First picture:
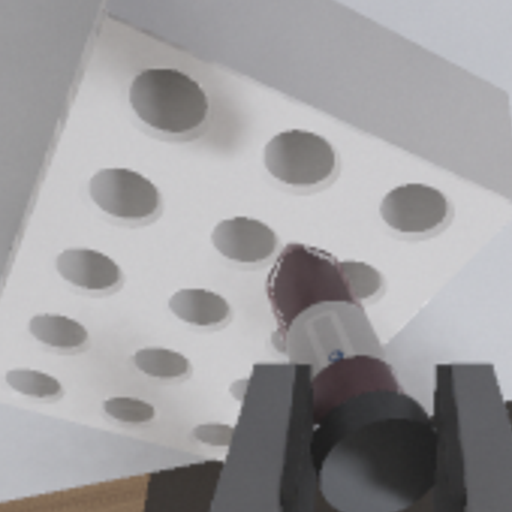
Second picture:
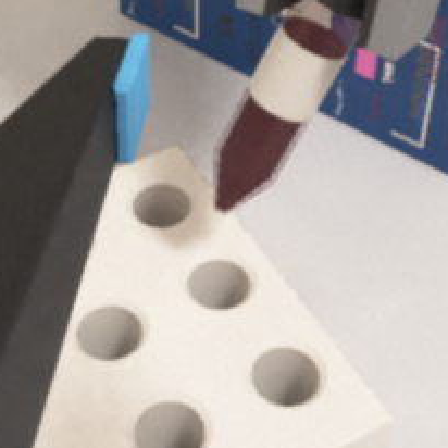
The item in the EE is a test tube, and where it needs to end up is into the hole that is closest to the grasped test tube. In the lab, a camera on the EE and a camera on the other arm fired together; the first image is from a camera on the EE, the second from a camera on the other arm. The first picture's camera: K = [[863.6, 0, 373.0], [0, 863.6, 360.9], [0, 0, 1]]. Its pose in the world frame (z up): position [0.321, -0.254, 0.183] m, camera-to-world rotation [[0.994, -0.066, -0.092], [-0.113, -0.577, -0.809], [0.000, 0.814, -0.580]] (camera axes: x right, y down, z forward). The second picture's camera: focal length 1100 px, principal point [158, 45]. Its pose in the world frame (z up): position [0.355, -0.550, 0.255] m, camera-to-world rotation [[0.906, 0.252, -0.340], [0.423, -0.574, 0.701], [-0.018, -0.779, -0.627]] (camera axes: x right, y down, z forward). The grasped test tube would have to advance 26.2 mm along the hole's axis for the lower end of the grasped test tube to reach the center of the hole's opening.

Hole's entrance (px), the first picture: [298, 163]
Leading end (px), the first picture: [292, 250]
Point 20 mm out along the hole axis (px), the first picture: [293, 228]
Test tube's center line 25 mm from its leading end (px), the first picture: [318, 313]
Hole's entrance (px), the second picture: [218, 280]
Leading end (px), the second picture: [220, 209]
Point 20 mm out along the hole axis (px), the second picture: [220, 226]
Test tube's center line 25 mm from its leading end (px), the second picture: [264, 129]
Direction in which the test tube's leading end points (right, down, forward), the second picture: [-0.37, 0.80, 0.48]
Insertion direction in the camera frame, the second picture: [0.02, 0.78, 0.63]
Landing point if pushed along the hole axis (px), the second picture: [218, 280]
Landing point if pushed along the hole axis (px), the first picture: [298, 164]
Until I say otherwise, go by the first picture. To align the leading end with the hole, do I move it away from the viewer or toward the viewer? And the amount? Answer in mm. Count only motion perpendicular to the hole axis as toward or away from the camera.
0.1 mm toward
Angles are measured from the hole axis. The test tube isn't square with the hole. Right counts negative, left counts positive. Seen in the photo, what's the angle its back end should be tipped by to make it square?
13°
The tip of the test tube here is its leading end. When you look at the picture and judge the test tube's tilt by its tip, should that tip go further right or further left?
The tip should go further right.
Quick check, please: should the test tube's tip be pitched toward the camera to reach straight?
Yes
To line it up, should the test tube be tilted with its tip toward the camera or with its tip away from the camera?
Tilt it 21° with its tip toward the camera.
